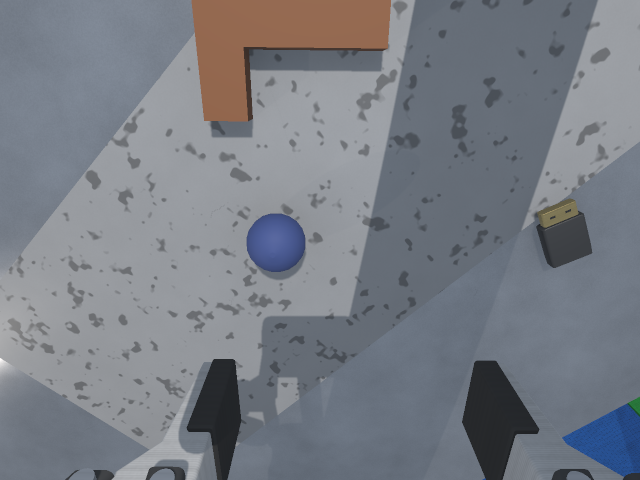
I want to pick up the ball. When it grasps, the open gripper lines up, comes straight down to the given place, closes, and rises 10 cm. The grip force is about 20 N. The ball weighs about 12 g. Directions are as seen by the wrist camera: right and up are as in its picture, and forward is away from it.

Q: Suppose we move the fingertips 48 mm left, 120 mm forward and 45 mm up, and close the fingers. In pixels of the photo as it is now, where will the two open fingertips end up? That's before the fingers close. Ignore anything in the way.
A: (203, 236) and (311, 237)

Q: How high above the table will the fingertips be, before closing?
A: 2 mm

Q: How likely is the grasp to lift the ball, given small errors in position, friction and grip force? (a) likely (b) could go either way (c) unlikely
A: a

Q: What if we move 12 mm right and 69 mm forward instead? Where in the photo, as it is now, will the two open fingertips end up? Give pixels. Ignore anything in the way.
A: (295, 332) and (434, 332)

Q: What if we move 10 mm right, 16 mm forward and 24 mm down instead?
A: (279, 443) and (479, 444)
